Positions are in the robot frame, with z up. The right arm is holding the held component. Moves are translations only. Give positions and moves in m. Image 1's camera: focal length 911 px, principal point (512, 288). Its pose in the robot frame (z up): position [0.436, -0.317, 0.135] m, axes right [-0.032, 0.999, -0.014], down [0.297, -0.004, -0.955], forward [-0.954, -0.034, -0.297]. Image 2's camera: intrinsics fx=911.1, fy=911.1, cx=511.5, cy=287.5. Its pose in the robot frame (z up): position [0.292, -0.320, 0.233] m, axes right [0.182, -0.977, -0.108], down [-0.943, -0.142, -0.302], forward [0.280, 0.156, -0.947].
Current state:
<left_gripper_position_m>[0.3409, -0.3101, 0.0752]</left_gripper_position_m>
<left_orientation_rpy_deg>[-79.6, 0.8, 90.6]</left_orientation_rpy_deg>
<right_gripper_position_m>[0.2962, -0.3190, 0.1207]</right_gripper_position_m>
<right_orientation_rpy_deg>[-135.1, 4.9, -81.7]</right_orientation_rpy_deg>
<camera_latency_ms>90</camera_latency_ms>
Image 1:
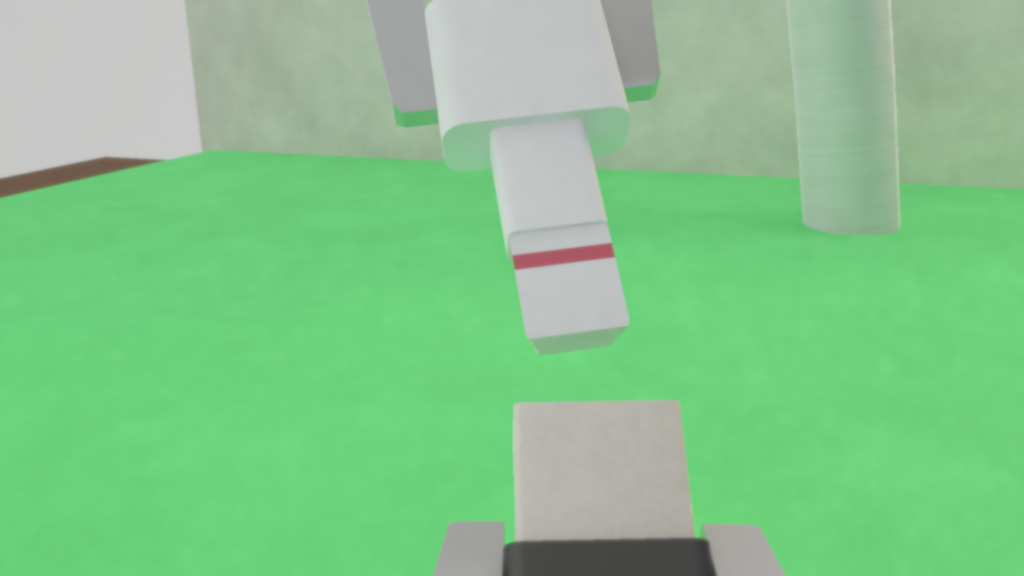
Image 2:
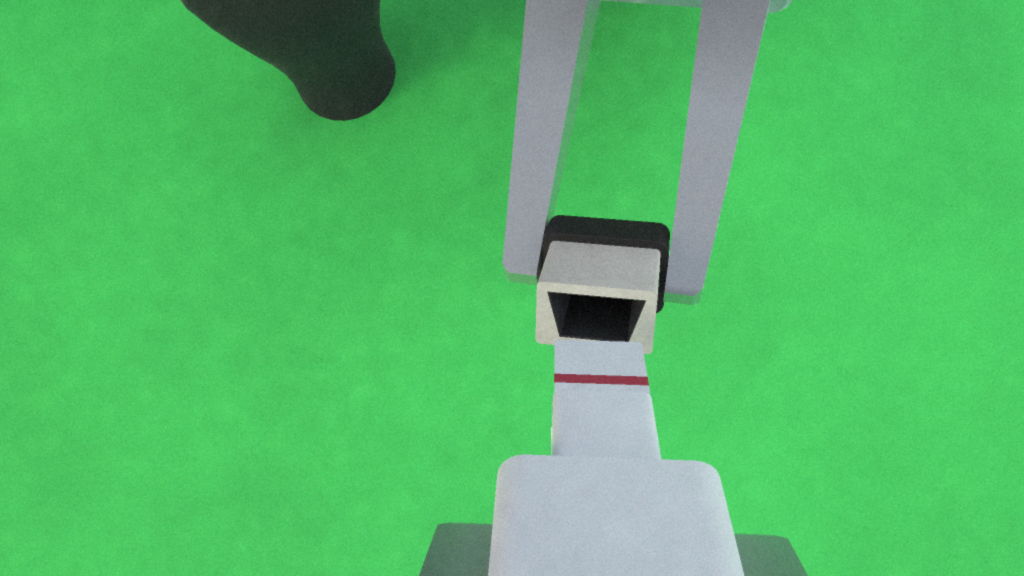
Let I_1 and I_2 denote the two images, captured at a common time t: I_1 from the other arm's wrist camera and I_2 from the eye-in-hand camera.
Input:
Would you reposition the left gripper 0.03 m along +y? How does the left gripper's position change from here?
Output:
[0.0000, 0.0300, 0.0000]

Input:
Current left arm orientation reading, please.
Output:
[-79.6, 0.8, 90.6]

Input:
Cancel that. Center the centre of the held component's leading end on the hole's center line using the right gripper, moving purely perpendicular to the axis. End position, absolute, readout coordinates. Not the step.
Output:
[0.2967, -0.3176, 0.1213]
